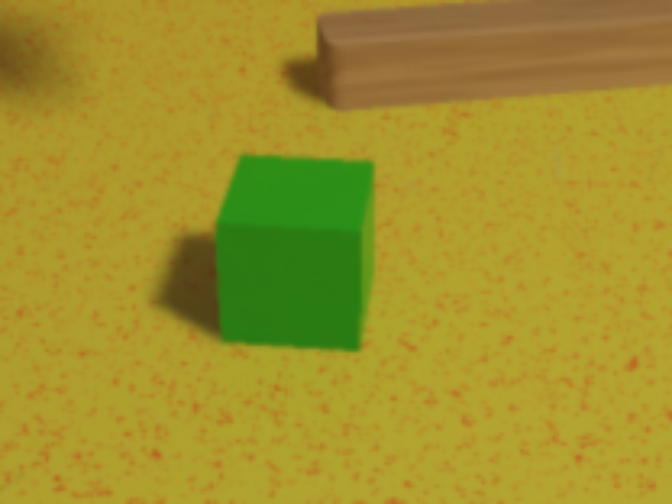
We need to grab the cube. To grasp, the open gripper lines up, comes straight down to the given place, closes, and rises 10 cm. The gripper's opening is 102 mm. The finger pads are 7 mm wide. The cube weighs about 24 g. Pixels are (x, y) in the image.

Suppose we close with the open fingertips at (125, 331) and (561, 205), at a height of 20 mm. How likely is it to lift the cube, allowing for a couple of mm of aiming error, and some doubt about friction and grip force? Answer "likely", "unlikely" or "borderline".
unlikely
